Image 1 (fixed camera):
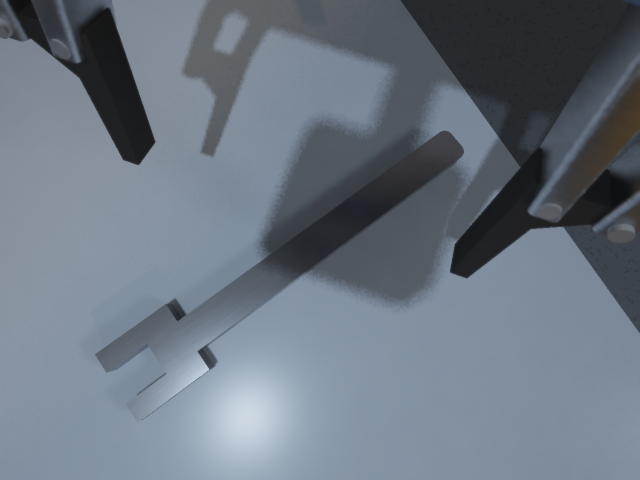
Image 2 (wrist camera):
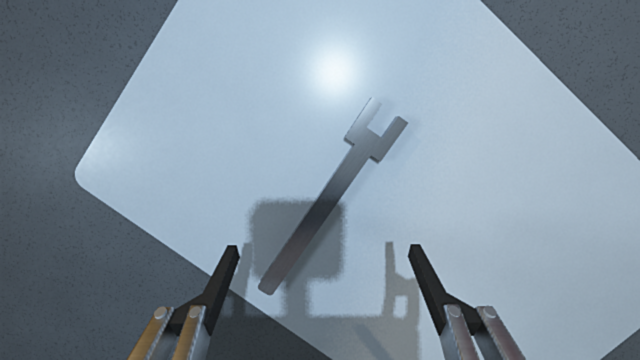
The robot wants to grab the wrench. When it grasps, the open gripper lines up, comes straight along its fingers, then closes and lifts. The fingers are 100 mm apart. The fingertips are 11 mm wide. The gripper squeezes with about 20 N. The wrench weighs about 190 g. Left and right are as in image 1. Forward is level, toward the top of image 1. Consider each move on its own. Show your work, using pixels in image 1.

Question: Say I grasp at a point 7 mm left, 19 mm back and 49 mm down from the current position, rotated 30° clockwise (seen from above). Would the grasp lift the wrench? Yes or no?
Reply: Open fingertips: (211, 191) and (365, 373)
Their height above the table: 6 mm
Way in: clear.
The fingers overlap it by 4 mm from their tips.
Width at the pads: 14 mm
Once gripped, the pads press on it head-on.
Weight: about 190 g
Center of mass: (280, 270)
The pads can hold that.
Answer: Yes

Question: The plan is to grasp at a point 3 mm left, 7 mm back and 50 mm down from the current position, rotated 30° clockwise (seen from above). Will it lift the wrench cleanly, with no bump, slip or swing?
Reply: Open fingertips: (221, 165) and (374, 342)
Their height above the table: 6 mm
Way in: clear.
The fingers overlap it by 5 mm from their tips.
Width at the pads: 14 mm
Once gripped, the pads press on it head-on.
Weight: about 190 g
Center of mass: (280, 270)
The pads can hold that.
Answer: Yes.

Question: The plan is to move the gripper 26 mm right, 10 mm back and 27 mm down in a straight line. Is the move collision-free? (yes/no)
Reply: Path of the gripper's tip: (296, 204) to (371, 248)
Height above the table: 55 mm to 29 mm
Nothing is in the way.
Answer: yes
